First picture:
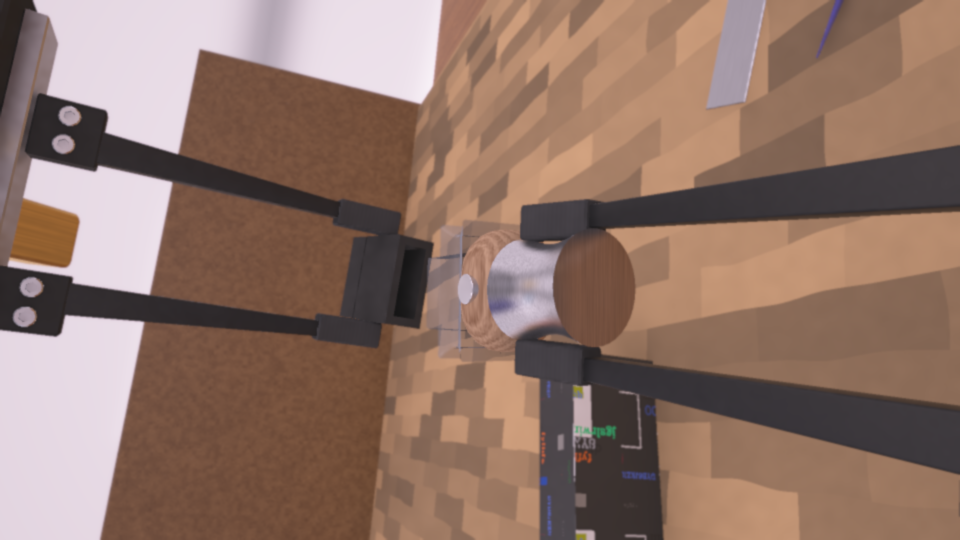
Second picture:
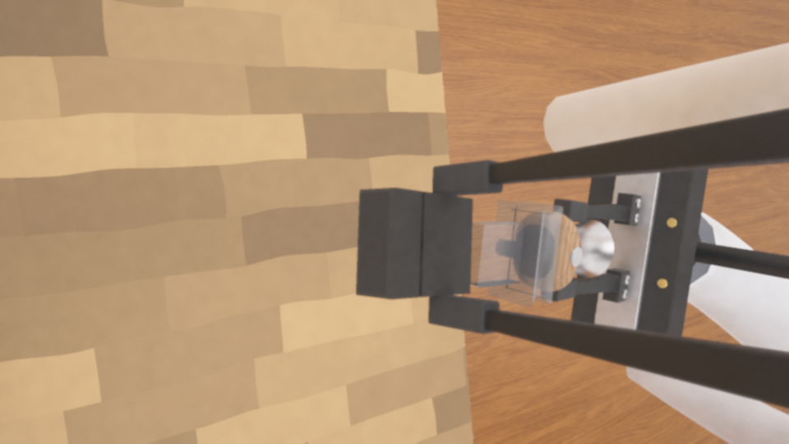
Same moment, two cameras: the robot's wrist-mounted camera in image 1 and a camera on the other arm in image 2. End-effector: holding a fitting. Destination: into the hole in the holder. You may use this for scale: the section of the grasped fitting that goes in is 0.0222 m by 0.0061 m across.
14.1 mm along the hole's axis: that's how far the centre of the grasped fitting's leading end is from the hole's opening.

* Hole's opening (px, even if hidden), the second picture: [454, 245]
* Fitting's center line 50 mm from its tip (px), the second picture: [553, 250]

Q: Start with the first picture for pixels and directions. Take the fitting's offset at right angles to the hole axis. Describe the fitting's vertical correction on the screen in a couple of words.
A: Move it up
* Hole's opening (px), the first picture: [410, 282]
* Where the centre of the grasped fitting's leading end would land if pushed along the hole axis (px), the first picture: [413, 291]
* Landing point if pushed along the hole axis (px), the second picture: [449, 254]
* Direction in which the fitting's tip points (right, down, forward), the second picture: [-0.74, -0.01, -0.67]
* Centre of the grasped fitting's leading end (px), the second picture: [474, 254]
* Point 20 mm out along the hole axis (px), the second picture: [488, 246]
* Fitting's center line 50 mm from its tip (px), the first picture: [522, 290]
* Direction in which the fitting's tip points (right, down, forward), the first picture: [-0.50, 0.05, 0.87]

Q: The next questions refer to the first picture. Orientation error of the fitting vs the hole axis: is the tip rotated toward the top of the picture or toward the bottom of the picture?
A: Down

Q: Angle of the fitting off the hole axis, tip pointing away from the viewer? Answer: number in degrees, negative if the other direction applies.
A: 5

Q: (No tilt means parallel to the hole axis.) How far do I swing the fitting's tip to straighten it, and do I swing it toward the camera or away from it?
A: 5°, toward the camera
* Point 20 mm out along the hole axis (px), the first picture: [441, 284]
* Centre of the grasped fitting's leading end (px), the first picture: [435, 293]

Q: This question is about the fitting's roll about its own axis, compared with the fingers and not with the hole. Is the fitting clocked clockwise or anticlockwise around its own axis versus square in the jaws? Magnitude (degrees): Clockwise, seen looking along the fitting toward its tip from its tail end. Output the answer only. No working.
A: 0°

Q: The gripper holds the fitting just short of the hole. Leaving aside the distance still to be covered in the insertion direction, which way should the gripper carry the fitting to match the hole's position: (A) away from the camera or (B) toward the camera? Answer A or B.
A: B

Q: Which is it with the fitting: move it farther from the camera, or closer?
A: Move it closer to the camera, 1.7 mm.

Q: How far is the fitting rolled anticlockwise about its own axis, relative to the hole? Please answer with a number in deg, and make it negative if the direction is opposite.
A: 8

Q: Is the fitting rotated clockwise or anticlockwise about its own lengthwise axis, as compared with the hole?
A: Anticlockwise
